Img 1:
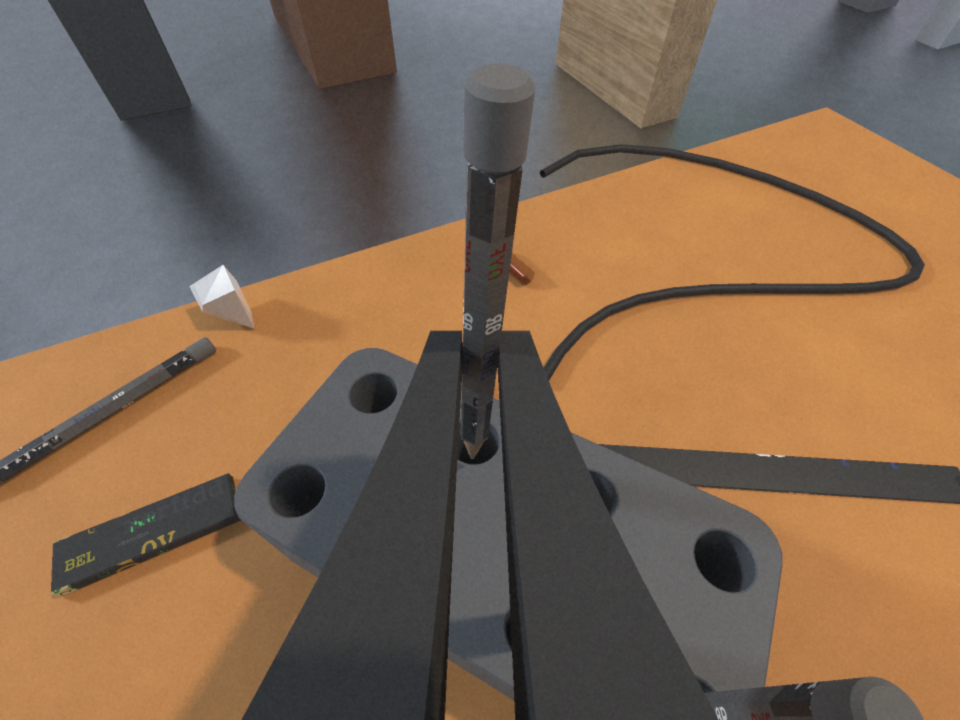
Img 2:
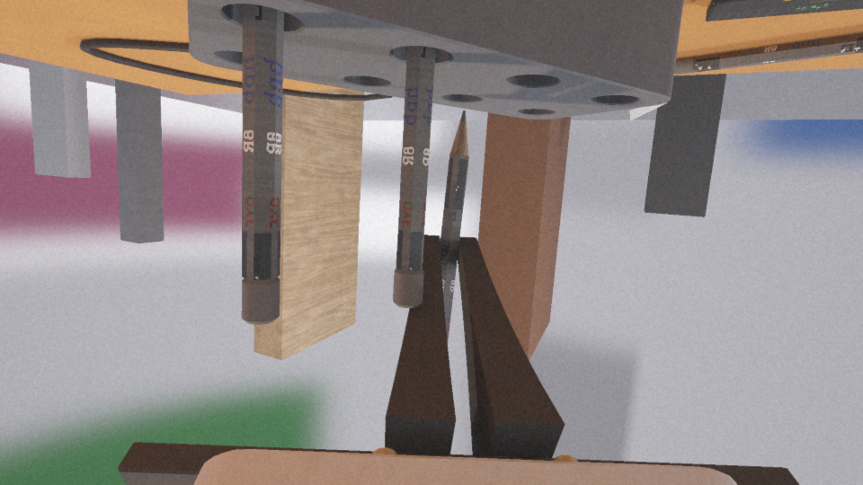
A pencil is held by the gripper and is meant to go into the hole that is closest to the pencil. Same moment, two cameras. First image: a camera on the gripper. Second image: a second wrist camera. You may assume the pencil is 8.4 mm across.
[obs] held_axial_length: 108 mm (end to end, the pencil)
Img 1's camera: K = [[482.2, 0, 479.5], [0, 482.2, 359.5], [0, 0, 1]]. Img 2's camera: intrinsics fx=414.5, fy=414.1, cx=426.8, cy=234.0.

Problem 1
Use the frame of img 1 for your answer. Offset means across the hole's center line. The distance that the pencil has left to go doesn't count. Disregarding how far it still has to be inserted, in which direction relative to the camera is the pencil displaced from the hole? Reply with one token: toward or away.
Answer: toward

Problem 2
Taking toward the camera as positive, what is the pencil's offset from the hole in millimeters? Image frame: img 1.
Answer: 8.8 mm

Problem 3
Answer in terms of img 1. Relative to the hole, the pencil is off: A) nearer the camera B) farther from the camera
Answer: A

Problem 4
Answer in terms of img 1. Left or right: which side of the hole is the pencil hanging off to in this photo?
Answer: left

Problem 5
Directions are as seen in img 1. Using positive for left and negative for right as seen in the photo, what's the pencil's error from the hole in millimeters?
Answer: +0.7 mm

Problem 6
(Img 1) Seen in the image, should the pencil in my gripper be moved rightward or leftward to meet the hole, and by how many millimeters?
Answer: Rightward, 0.7 mm

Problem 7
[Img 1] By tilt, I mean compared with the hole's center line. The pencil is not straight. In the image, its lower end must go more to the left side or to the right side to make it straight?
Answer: right
